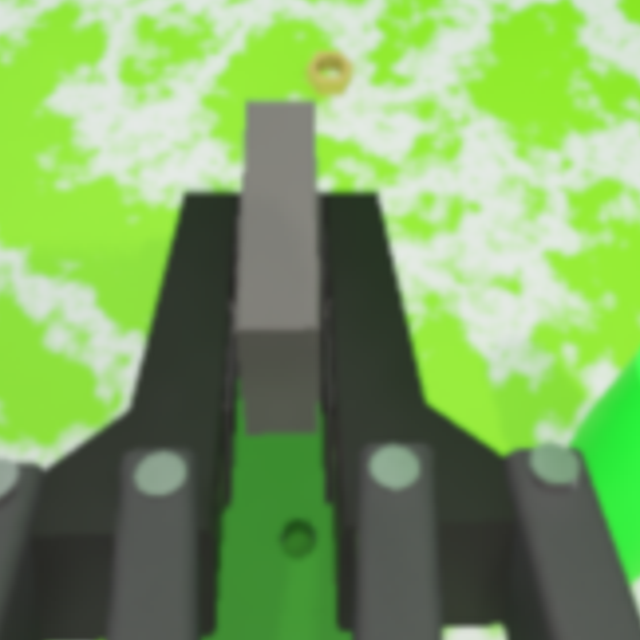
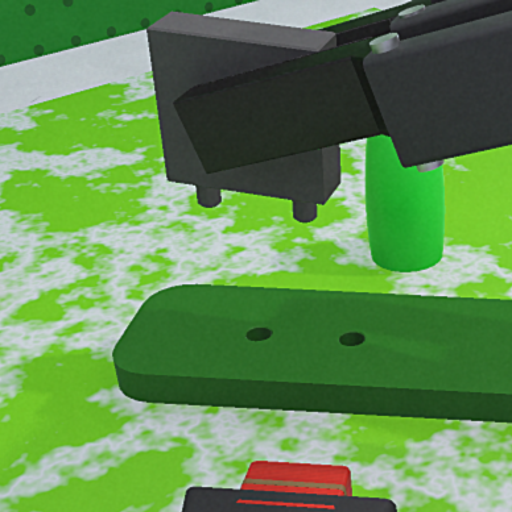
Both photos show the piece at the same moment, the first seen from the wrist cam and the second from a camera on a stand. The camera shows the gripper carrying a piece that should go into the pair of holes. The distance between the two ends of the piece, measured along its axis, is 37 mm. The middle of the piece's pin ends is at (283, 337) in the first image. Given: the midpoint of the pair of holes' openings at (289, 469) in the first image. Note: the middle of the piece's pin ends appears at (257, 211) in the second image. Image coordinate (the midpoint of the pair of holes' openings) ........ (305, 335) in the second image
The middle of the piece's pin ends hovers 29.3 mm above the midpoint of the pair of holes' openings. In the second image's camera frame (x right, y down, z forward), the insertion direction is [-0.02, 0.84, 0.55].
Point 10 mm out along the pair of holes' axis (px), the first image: (289, 443)
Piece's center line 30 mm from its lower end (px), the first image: (280, 231)
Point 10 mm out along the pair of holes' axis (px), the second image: (301, 295)
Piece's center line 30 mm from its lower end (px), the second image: (244, 66)
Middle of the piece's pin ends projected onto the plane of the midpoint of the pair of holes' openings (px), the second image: (272, 334)
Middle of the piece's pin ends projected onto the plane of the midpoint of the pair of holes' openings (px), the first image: (283, 424)
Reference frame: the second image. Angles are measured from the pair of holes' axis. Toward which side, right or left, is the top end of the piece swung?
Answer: right
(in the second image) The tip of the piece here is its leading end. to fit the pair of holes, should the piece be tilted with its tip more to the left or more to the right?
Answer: right
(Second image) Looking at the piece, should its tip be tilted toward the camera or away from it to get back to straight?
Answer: toward
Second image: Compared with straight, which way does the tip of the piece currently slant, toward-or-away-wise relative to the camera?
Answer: Away from the camera
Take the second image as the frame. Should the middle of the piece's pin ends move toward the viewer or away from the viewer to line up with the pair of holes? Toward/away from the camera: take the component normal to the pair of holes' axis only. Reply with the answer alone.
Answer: Toward
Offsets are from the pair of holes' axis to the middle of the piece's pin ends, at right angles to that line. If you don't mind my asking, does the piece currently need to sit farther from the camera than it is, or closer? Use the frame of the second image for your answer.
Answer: closer
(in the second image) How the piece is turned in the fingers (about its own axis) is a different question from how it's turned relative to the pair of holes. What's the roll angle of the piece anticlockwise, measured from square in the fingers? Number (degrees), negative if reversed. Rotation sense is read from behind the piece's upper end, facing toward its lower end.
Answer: 0
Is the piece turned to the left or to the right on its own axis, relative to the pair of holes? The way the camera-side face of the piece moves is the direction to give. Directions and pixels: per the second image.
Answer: Left
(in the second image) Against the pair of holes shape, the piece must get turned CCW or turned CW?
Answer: CCW
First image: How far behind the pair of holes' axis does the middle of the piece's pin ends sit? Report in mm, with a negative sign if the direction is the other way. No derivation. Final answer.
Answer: 7.0
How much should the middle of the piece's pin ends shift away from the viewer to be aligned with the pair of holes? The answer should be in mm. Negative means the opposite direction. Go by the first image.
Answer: -7.0
